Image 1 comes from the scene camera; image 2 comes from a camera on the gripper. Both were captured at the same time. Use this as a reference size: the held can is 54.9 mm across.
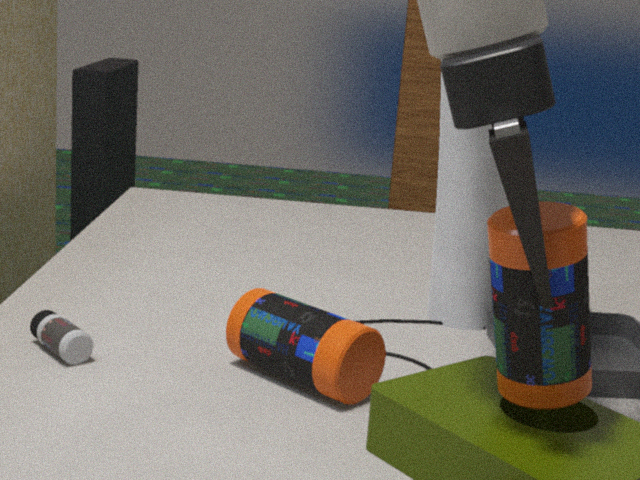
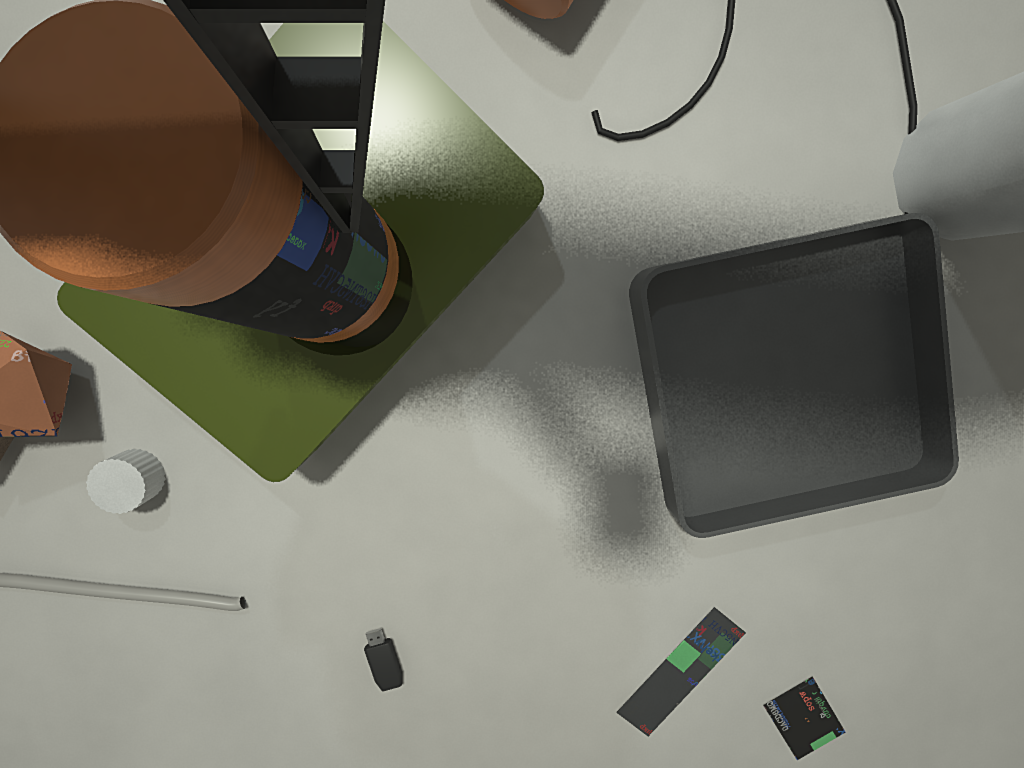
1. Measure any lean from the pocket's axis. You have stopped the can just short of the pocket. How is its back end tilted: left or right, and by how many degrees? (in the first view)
Left, 9°
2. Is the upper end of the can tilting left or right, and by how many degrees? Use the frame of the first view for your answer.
Left, 9 degrees
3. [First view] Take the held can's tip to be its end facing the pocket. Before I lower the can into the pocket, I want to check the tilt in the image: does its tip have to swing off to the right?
No
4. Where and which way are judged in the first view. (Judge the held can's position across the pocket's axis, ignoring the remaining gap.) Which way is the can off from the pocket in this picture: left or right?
left
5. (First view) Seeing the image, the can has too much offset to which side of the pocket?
The left
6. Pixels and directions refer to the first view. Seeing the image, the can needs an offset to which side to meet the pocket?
The right
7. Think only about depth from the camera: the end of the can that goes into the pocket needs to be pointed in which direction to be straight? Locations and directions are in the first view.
Toward the camera
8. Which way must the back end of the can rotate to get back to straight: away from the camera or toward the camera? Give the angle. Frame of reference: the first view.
Away from the camera, 7°
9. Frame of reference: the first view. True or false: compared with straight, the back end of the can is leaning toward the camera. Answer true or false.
true
